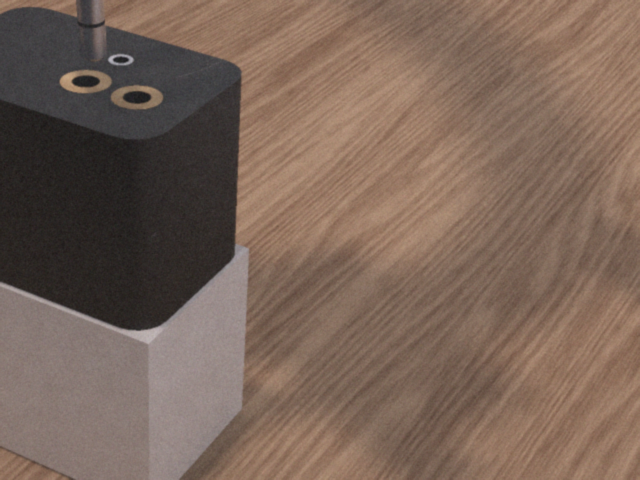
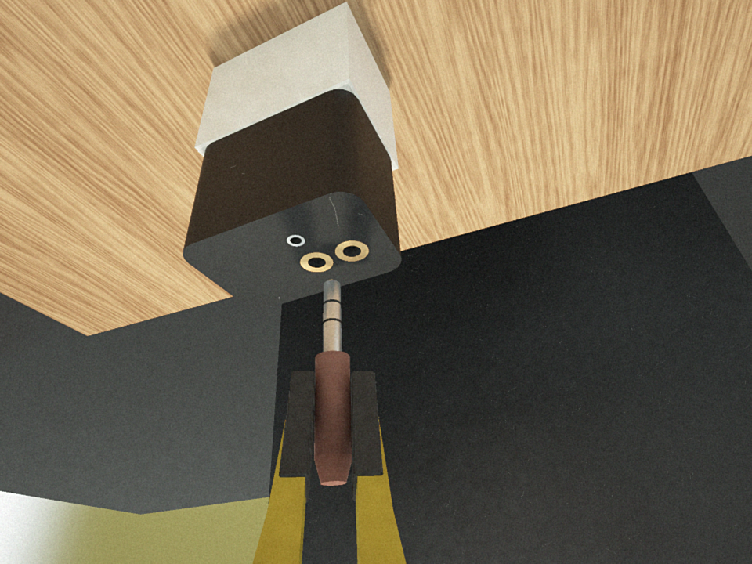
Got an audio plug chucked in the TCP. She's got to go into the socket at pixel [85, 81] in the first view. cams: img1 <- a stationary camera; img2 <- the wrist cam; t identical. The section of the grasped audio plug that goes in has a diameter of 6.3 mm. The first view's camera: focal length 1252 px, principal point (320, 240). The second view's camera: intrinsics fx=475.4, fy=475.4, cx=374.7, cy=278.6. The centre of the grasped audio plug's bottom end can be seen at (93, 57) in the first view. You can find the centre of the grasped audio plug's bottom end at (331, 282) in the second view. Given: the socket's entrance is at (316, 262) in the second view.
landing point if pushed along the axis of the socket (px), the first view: (94, 91)
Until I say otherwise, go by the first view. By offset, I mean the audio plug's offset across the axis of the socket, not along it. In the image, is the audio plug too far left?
No
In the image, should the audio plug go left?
Yes
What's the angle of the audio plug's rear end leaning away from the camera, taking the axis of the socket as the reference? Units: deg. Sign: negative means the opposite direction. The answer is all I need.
-1.2
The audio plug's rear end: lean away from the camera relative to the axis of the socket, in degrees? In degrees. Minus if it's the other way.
-1.2
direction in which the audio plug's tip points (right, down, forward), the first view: [-0.04, 0.82, 0.57]
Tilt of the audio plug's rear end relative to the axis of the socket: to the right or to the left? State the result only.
left
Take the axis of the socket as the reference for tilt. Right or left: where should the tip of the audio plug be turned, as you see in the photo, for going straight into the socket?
left
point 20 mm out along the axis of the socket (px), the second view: (315, 307)
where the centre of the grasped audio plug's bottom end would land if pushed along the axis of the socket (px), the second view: (331, 263)
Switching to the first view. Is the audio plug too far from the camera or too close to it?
Too close to the camera, by 5.4 mm.
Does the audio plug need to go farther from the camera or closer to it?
Farther from the camera, by 5.4 mm.
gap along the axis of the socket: 9.0 mm
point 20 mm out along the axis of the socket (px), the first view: (82, 5)
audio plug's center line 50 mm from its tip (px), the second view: (333, 416)
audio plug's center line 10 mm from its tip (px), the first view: (91, 18)
